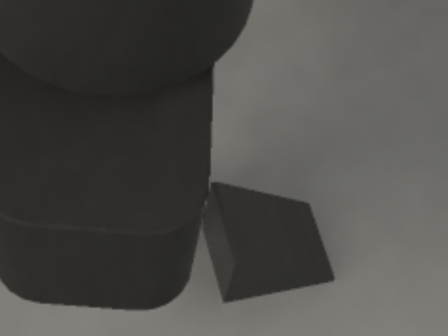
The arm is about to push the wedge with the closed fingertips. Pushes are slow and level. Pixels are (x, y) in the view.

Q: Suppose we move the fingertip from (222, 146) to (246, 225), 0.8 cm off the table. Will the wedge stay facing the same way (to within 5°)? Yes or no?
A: Yes
